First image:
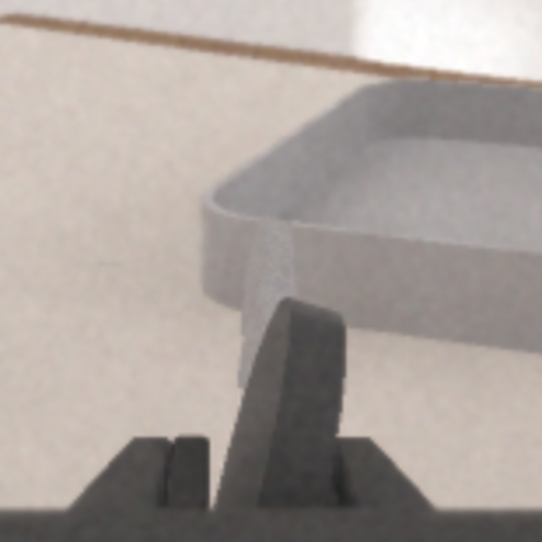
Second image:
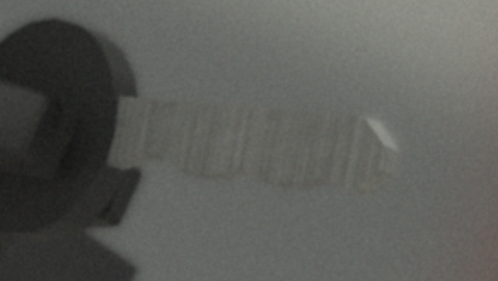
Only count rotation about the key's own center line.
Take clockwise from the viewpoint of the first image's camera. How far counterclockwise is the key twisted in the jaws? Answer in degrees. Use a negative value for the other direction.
-16
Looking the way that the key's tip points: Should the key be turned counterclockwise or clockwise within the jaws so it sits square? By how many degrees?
counterclockwise, 16°
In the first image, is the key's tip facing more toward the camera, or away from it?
away
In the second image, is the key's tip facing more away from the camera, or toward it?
toward
